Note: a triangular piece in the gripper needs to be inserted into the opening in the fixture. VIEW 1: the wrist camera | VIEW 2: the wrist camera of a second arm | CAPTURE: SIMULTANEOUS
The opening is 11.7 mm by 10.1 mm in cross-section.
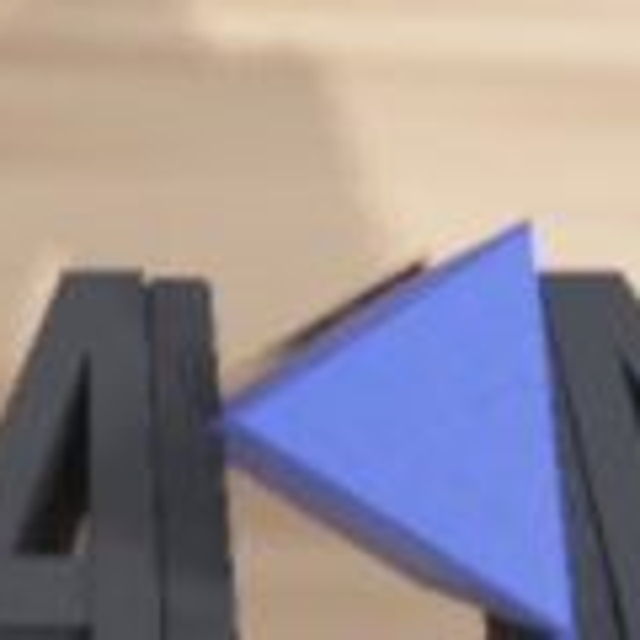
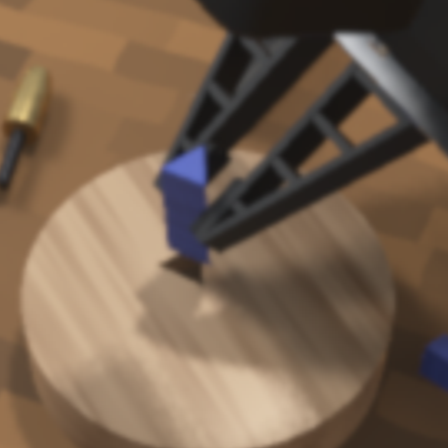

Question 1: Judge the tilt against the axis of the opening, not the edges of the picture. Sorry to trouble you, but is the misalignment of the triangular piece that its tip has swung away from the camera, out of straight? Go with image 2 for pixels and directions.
Yes
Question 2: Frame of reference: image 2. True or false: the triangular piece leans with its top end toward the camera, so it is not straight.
True
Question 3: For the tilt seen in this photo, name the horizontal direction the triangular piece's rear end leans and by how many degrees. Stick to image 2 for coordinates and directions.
Left, 2°
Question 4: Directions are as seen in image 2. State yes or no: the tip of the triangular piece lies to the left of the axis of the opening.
no
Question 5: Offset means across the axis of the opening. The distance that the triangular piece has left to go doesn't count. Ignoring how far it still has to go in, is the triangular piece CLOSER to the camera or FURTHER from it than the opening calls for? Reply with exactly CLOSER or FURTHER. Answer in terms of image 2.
CLOSER
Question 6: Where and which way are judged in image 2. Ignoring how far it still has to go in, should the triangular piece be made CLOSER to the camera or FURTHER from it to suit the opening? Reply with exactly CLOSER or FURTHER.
FURTHER
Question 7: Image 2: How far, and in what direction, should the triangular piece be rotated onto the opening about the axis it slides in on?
2 degrees clockwise
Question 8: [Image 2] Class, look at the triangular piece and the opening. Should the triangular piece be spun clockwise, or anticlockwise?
clockwise
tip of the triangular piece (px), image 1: (330, 431)
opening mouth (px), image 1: (350, 399)
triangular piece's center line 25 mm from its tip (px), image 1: (427, 421)
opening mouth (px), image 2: (187, 264)
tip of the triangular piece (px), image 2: (195, 247)
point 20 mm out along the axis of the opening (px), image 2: (187, 207)
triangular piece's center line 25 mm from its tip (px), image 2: (190, 174)
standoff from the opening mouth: 7.6 mm
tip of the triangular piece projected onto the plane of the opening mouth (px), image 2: (195, 268)
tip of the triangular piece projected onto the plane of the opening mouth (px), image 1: (308, 422)
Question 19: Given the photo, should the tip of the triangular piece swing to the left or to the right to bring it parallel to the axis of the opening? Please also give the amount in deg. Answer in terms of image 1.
0°
